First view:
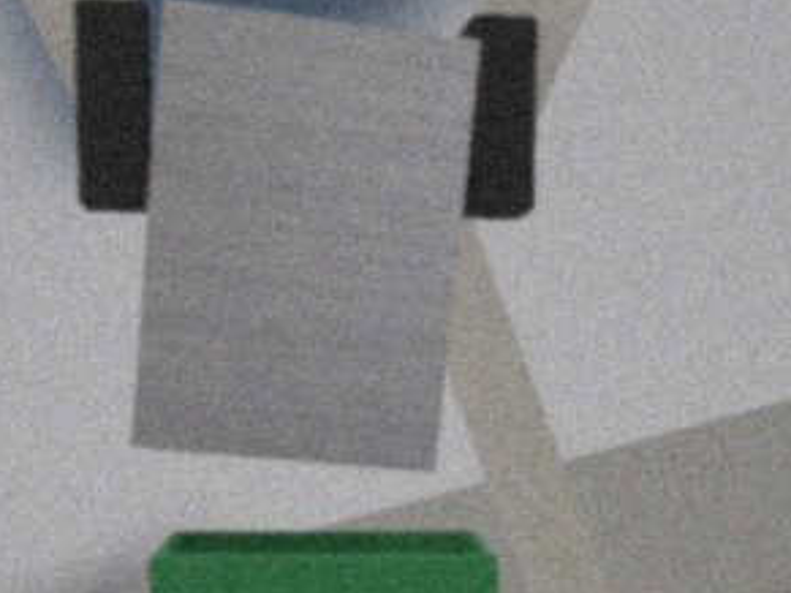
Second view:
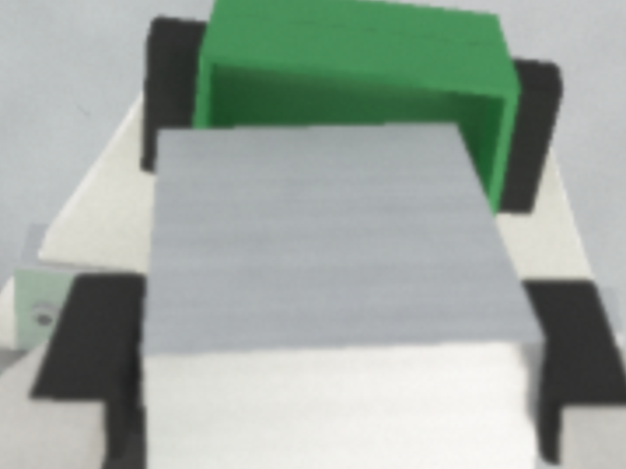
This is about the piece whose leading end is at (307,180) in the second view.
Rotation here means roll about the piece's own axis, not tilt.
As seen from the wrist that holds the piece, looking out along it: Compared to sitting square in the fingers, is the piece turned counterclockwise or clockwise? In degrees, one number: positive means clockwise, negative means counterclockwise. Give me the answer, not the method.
0
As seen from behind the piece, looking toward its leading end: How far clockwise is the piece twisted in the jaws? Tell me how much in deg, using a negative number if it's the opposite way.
0
